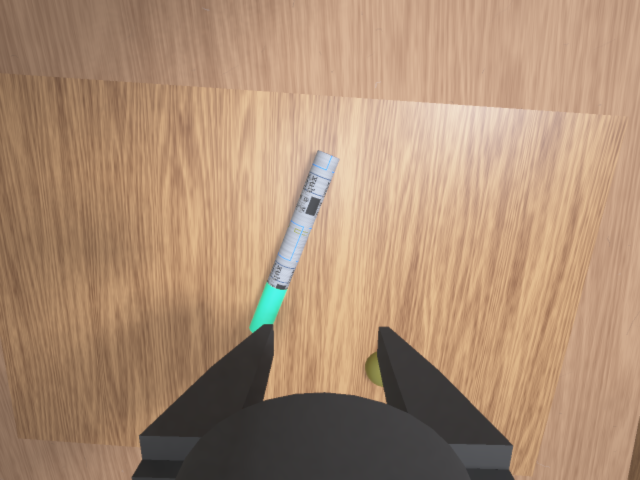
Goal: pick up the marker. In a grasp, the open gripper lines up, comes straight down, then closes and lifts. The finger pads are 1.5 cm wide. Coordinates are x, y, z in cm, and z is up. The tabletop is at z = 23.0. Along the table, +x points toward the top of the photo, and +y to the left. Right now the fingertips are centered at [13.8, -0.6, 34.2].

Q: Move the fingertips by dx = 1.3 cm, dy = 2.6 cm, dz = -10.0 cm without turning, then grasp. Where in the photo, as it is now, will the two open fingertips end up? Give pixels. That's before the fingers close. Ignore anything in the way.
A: [257, 247] and [323, 248]

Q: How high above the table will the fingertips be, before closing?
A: 1.2 cm

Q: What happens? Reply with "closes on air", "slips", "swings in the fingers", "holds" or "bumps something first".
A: slips
